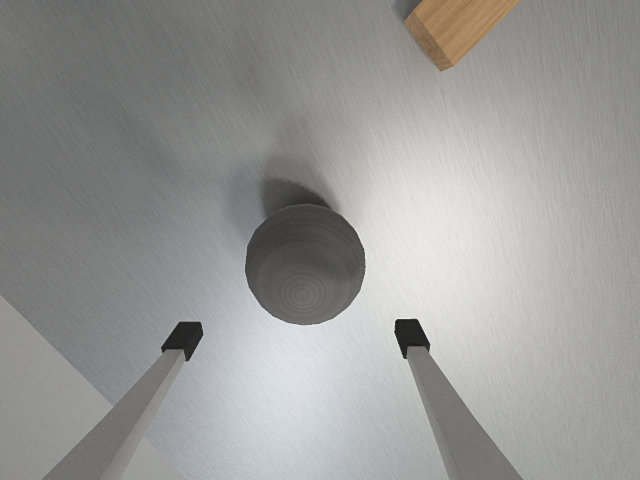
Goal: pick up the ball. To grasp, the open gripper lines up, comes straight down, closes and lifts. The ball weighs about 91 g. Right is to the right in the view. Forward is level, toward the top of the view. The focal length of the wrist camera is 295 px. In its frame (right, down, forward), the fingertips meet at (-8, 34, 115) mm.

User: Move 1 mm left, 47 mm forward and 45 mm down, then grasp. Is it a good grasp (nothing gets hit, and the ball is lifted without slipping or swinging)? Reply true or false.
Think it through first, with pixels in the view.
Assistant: Open fingertips: (222, 186) and (379, 184)
Their height above the table: 42 mm
Way in: clear.
Between the pads: nothing. They close 12 mm to the side of it.
Answer: false
